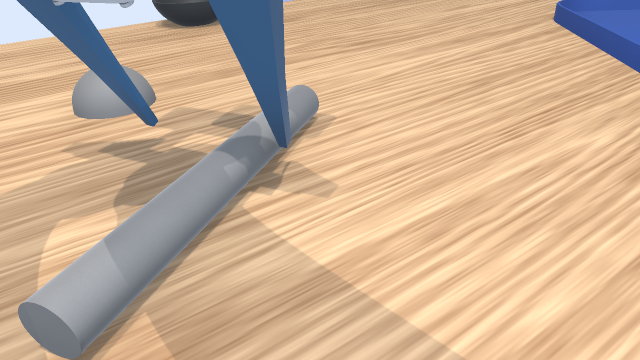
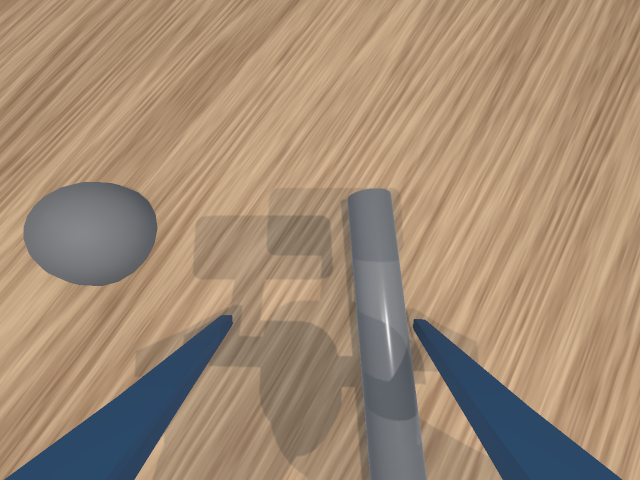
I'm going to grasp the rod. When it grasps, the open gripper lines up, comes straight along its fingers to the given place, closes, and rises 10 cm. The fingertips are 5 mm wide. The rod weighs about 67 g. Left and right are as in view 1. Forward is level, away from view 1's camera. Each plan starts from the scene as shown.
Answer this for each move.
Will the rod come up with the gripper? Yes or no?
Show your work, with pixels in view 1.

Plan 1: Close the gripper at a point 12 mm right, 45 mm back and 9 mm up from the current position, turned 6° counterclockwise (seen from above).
Open fingertips: (142, 145) and (305, 165)
Their height above the table: 21 mm
Way in: clear.
The fingers overlap it by 2 mm from their tips.
They meet a corner or a slope.
That's too steep for friction to hold.
Answer: No

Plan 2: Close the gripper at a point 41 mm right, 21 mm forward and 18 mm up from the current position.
Open fingertips: (228, 79) and (359, 93)
Their height above the table: 30 mm
Way in: clear.
Between the pads: nothing. They close 7 mm short of it.
Answer: No

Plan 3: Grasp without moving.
Open fingertips: (156, 123) and (281, 143)
Their height above the table: 12 mm
Way in: clear.
The fingers overlap it by 12 mm from their tips.
Width at the pads: 22 mm
Once gripped, the pads press on it about 15° from head-on.
Weight: about 67 g
Center of mass: (223, 173)
The pads can hold that.
Answer: Yes
